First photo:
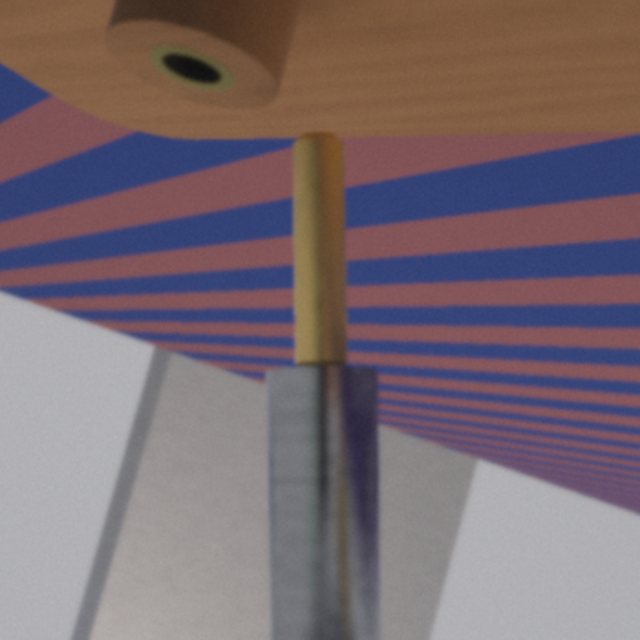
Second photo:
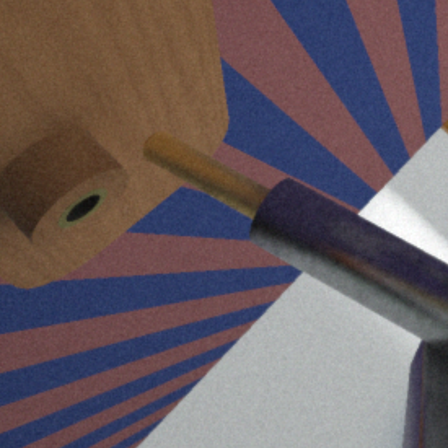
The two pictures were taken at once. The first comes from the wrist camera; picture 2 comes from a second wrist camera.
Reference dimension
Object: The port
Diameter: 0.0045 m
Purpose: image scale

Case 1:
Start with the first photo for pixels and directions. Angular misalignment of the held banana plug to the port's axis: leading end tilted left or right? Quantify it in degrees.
17° left
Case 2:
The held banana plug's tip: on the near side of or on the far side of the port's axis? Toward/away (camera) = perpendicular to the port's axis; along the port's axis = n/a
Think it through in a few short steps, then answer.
The first photo: leading end at [317, 137], port at [191, 68]
The second photo: leading end at [151, 143], port at [83, 207]
Let g be the gap along the axis, d the offset away from the first photo's camera, and s the offset to the right in the first photo
s ≈ 10.4 mm
In the first photo it looks 1.7 mm out along the axis: 0.93 g + 0.36 d - 0.03 s = 1.7
In the second photo it looks 10.4 mm across the axis (right is positive): 0.69 d + 0.73 s = 10.4
Solving: g = 0.6 mm, d = 4.1 mm
=> Far side
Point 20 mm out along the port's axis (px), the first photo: [115, 334]
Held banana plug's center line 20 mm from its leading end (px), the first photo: [322, 396]
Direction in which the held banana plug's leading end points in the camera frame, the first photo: [-0.02, -1.00, 0.01]
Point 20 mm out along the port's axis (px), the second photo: [195, 324]
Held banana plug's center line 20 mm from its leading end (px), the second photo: [286, 218]
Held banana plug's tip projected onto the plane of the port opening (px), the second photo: [148, 140]
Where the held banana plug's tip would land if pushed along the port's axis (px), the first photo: [319, 130]
